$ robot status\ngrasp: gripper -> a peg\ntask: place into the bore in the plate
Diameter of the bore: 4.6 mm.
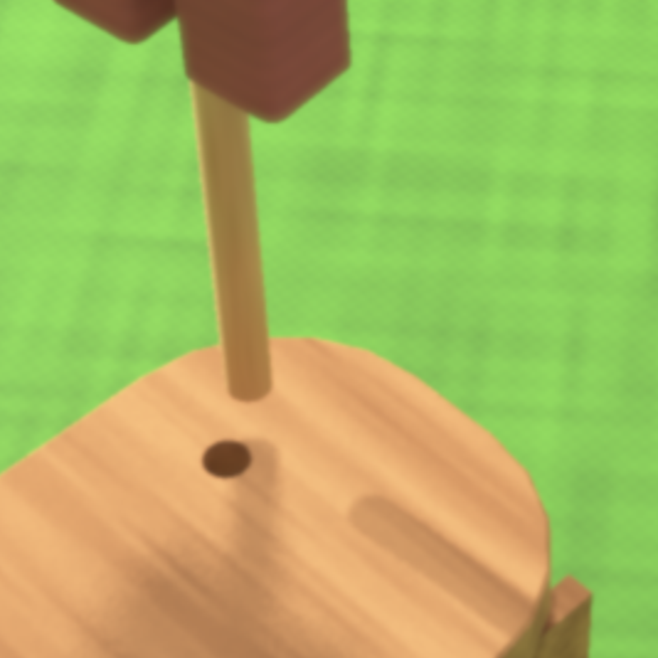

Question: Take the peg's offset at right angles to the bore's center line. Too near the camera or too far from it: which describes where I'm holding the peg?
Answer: Too far from it.

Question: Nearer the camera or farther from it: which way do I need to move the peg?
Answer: Nearer the camera.

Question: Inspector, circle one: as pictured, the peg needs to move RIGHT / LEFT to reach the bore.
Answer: Left

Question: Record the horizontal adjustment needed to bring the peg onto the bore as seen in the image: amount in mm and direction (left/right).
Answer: 2.9 mm left

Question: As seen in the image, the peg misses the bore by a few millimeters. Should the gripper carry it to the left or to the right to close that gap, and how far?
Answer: To the left, 2.9 mm
